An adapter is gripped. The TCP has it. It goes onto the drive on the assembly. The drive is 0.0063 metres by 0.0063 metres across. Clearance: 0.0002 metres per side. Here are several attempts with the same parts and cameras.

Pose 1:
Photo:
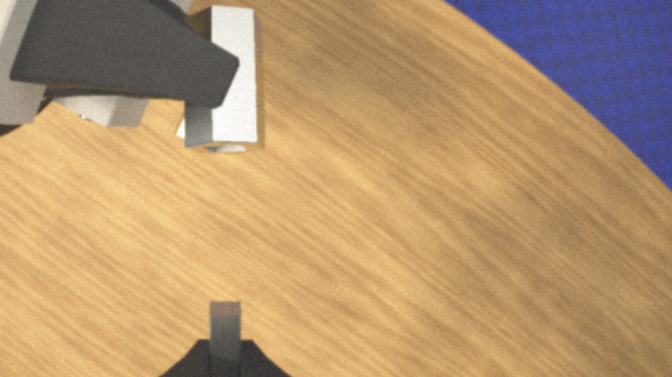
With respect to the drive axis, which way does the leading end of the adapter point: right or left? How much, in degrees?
Right, 1 deg
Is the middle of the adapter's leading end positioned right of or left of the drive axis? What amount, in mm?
0.0 mm
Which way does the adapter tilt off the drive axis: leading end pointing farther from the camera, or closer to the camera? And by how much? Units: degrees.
Closer, 20 deg
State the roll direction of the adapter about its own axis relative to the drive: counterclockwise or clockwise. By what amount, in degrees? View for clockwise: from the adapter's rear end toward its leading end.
Clockwise, 16 deg
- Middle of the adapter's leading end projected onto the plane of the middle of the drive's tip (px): (225, 312)
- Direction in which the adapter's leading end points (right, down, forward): [0.01, 1.00, -0.04]
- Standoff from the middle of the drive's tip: 32.7 mm

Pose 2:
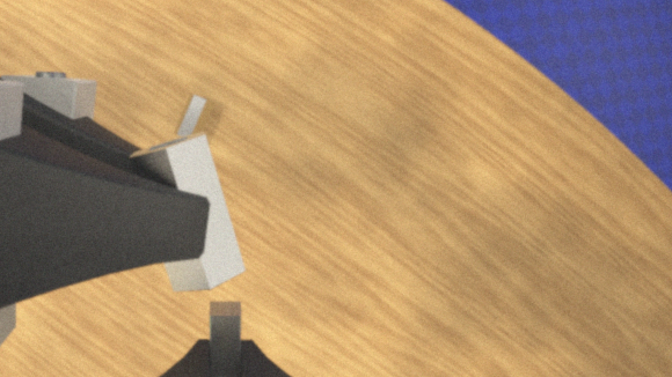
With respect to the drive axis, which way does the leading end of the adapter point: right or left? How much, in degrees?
Right, 16 deg
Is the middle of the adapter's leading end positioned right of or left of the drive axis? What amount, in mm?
Left, 3.0 mm
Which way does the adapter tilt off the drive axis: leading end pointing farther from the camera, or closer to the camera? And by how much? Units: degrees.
Closer, 4 deg
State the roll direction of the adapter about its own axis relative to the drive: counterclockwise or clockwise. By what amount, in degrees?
Counterclockwise, 4 deg
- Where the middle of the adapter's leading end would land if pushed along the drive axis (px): (209, 328)
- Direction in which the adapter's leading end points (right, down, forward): [0.28, 0.93, 0.23]
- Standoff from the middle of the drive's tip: 11.0 mm

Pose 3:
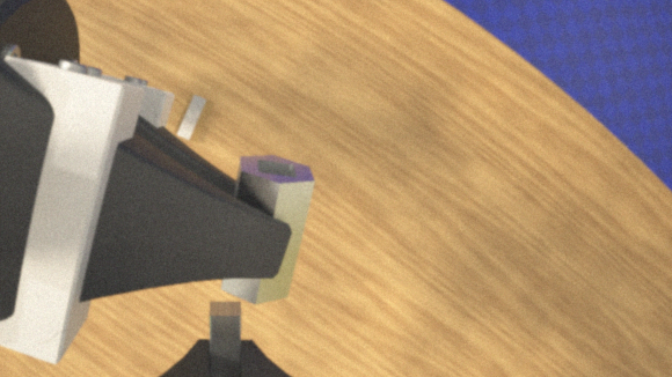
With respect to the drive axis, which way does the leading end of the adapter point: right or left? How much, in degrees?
Left, 8 deg
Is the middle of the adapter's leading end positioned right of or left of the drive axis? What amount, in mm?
Right, 5.6 mm
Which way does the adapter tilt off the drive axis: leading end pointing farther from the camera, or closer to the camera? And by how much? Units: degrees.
Farther, 7 deg
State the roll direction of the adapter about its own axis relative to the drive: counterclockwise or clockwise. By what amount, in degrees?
0 deg
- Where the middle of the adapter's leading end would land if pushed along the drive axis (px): (253, 308)
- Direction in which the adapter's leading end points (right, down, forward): [-0.14, 0.90, 0.42]
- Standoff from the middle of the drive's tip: 5.3 mm

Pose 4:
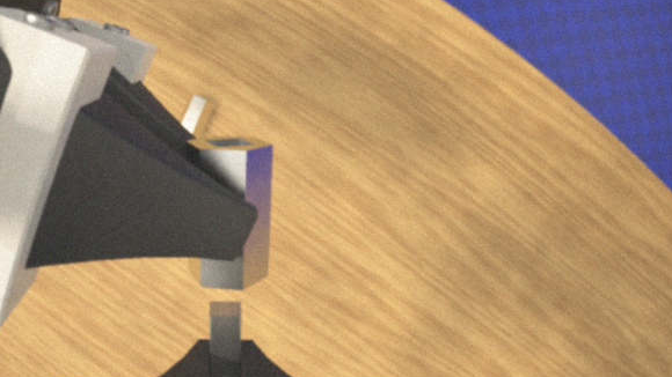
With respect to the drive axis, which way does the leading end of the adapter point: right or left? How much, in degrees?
Left, 1 deg
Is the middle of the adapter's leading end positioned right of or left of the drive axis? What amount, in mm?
Right, 0.4 mm
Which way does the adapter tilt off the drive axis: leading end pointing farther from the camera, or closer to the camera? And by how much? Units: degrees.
0 deg
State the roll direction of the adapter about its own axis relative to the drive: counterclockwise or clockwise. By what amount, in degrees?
Counterclockwise, 20 deg
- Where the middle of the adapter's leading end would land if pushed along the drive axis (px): (227, 321)
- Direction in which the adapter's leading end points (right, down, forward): [-0.01, 0.95, 0.31]
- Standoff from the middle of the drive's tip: 9.9 mm

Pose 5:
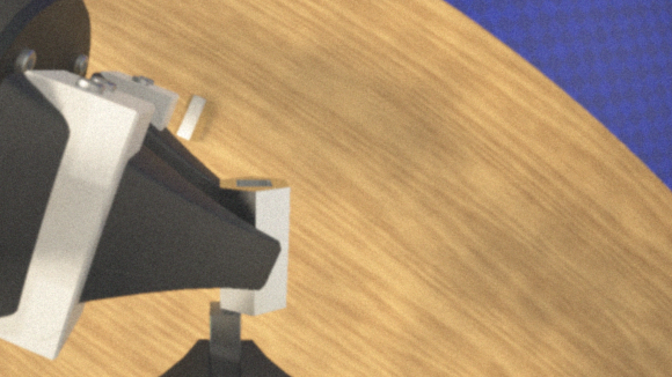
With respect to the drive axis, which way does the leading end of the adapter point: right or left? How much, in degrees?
0 deg
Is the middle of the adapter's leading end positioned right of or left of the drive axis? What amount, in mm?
Right, 5.4 mm
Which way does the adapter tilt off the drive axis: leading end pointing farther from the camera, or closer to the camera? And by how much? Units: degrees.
Closer, 3 deg
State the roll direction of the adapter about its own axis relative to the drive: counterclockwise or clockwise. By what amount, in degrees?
0 deg
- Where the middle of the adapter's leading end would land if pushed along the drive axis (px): (252, 303)
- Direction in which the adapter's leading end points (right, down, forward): [0.00, 0.97, 0.25]
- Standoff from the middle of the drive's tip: 0.5 mm

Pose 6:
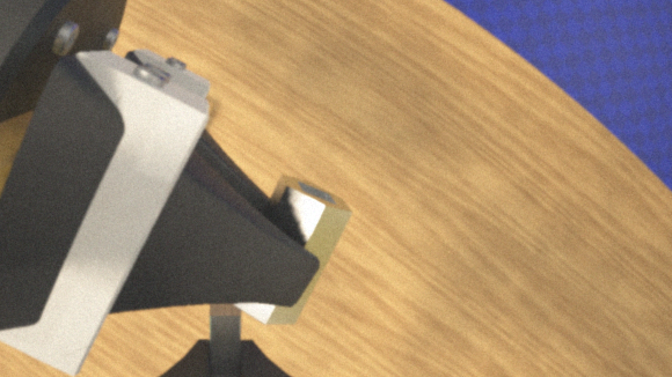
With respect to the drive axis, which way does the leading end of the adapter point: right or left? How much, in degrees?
Left, 22 deg
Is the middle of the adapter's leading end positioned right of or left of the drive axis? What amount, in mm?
Right, 7.1 mm
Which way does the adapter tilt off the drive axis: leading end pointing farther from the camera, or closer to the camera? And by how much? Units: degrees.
0 deg
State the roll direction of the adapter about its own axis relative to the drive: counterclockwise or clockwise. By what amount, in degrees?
Counterclockwise, 1 deg
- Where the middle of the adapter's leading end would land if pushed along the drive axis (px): (261, 317)
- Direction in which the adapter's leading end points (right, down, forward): [-0.38, 0.88, 0.30]
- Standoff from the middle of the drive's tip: 2.6 mm

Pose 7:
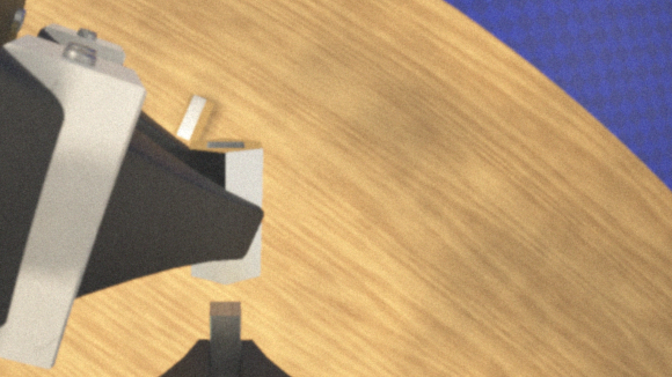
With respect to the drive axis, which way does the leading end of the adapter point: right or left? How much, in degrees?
0 deg
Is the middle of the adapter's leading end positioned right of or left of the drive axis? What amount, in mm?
Right, 0.1 mm
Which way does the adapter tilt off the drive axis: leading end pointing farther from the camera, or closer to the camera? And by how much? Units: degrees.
0 deg
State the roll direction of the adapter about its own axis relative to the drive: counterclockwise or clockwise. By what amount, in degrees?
0 deg
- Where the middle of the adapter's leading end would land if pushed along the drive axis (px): (225, 308)
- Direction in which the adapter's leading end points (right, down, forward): [0.00, 0.95, 0.30]
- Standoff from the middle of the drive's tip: 8.5 mm
